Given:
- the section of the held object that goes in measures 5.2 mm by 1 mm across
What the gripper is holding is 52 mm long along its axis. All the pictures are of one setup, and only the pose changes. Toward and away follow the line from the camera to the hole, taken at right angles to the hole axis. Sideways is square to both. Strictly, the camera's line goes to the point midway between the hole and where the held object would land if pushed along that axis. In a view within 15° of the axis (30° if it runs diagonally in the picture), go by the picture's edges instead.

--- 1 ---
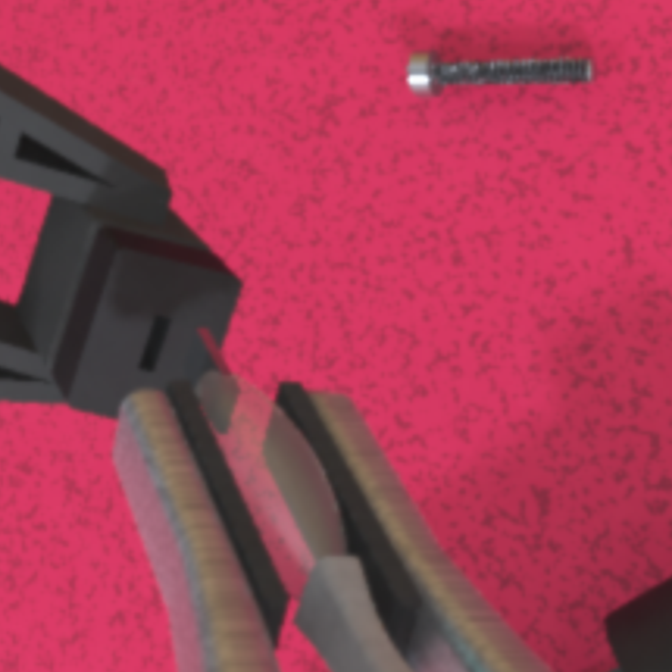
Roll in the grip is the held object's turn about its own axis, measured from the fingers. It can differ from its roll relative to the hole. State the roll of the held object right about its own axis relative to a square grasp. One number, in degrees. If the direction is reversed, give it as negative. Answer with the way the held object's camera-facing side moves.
3.5

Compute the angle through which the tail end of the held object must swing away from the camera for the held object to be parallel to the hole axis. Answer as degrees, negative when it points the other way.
-14.0
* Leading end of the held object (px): (194, 348)

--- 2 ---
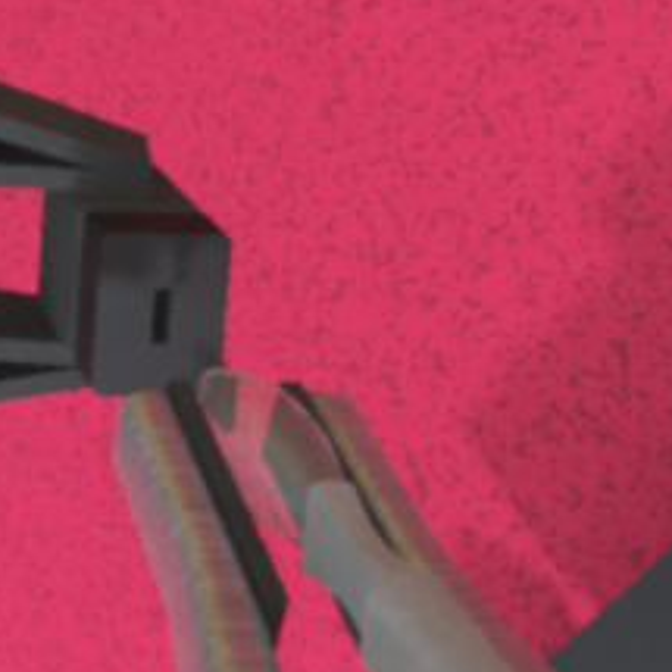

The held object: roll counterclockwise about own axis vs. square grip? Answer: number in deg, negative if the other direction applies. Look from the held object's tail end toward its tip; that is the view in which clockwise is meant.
0.0

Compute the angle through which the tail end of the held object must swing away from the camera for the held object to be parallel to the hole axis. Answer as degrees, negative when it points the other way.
0.0
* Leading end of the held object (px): (197, 362)
